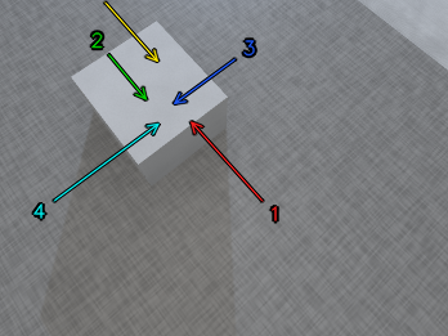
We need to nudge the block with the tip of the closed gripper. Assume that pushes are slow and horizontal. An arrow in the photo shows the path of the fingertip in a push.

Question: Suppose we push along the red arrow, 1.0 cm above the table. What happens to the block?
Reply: It slides, and turns counterclockwise by about 10° (seen from above).
